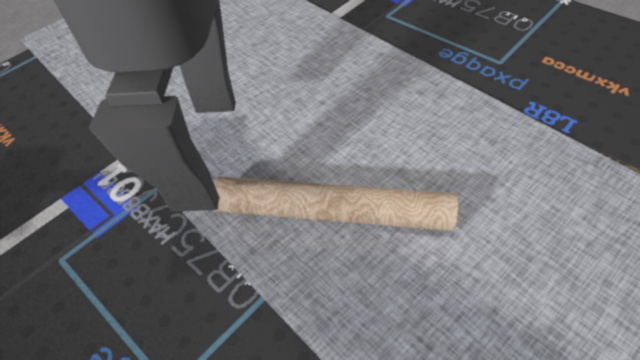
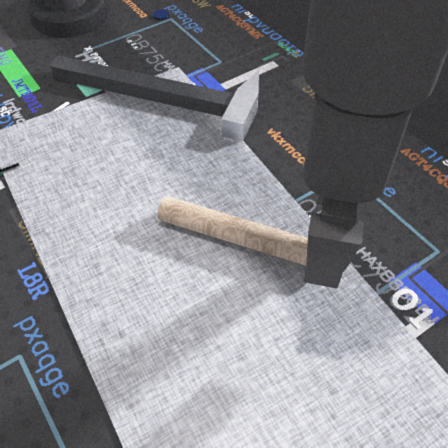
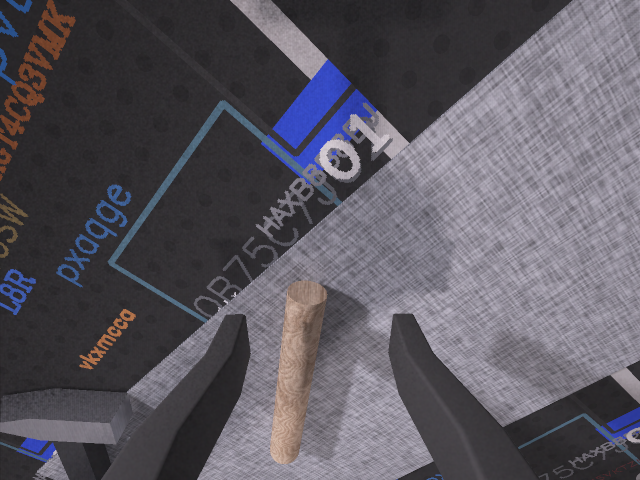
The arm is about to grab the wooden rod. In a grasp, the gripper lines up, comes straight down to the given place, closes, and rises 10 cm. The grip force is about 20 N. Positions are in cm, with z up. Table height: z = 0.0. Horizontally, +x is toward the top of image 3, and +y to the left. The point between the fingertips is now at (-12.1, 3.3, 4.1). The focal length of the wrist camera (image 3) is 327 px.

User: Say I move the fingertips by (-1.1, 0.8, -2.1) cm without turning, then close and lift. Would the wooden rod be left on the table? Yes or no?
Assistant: Yes

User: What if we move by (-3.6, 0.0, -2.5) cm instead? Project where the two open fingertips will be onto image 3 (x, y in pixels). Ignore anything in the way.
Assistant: (263, 352) and (375, 351)

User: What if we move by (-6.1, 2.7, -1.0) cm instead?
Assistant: (213, 407) and (327, 406)
